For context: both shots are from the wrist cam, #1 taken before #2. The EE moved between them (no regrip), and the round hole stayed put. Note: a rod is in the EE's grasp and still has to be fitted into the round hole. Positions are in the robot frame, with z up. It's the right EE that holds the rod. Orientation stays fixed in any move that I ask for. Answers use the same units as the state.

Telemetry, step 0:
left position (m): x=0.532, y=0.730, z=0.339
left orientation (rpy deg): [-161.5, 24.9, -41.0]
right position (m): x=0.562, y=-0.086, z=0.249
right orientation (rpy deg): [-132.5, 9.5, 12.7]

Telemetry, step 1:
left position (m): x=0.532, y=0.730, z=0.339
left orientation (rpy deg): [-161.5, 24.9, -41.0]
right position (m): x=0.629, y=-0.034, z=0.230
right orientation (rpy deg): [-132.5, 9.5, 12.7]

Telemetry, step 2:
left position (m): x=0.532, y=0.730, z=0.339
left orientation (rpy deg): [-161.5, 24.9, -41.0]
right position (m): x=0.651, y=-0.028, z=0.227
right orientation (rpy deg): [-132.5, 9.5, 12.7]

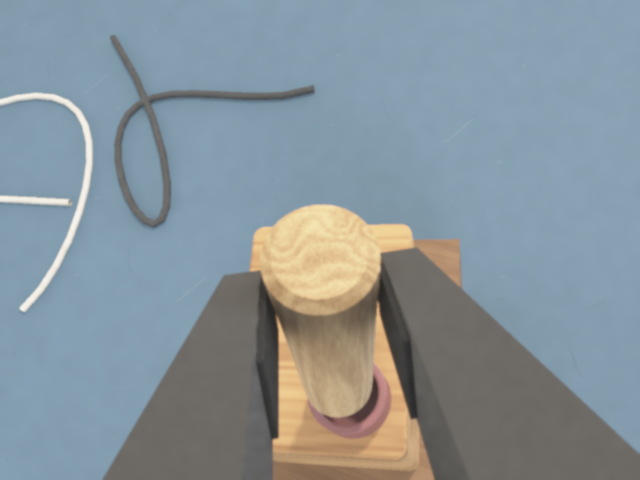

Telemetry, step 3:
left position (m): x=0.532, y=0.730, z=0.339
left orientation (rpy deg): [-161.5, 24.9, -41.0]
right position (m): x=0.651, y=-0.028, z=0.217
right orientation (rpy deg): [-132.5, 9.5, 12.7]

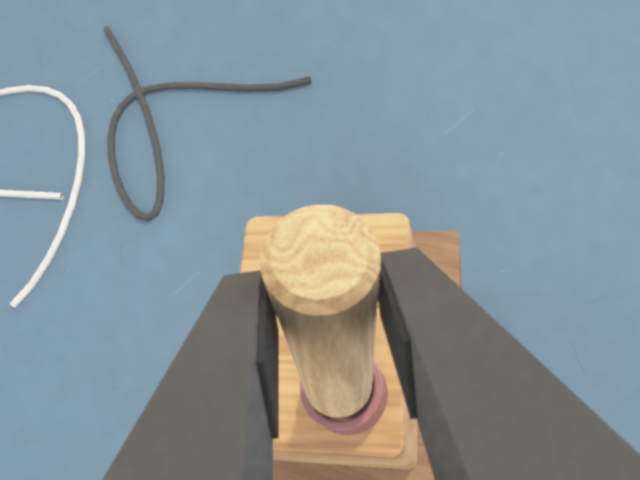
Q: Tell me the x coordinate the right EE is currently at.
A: 0.651 m

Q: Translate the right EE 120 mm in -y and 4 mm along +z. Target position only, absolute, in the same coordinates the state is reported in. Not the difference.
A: x=0.651, y=-0.148, z=0.221

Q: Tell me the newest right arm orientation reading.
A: [-132.5, 9.5, 12.7]
